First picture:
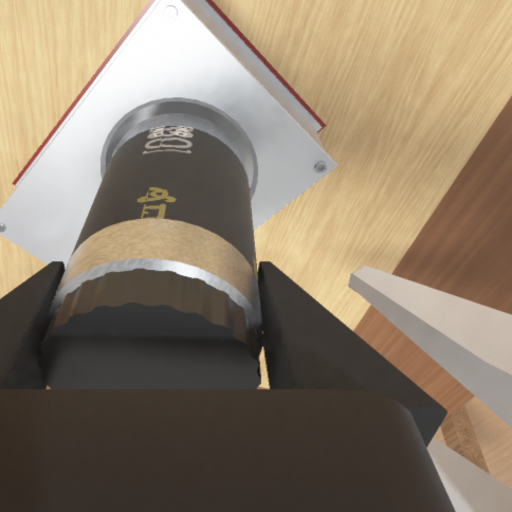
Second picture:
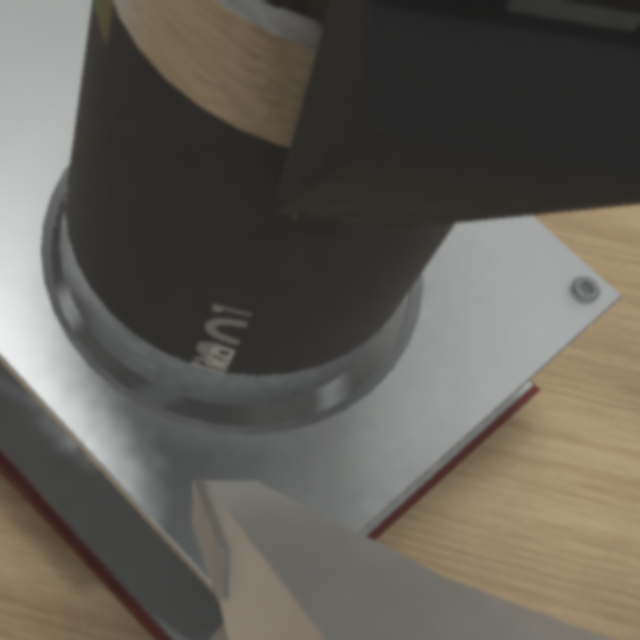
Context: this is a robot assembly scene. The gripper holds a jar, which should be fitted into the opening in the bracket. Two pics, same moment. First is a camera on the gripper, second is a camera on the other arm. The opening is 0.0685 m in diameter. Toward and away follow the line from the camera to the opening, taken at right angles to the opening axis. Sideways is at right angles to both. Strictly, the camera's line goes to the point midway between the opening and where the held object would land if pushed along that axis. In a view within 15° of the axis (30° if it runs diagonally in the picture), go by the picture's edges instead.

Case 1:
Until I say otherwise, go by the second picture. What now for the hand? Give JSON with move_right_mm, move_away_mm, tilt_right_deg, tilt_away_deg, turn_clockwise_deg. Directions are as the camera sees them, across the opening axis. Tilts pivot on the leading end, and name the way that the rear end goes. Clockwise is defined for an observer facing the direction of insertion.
{"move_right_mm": 1.0, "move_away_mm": 0.4, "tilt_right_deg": 0, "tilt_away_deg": 0, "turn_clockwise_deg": 0}
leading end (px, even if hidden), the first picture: (178,178)
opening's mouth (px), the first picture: (178,176)
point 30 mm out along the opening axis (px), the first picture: (173,212)
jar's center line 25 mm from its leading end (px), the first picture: (174,208)
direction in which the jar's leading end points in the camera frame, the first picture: [0.06, -0.64, 0.76]
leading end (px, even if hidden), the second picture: (227,254)
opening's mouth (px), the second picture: (232,255)
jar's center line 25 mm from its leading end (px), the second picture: (255,181)
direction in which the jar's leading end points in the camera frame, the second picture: [-0.06, 0.39, 0.92]
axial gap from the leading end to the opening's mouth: 0.1 mm
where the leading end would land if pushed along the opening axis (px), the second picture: (226,254)
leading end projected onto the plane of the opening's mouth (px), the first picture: (178,178)

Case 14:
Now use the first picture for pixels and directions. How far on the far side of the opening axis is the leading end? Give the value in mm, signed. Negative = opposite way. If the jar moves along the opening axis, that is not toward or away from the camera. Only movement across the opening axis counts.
1.1

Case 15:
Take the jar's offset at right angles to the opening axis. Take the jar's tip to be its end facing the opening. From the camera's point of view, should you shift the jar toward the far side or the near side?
The near side
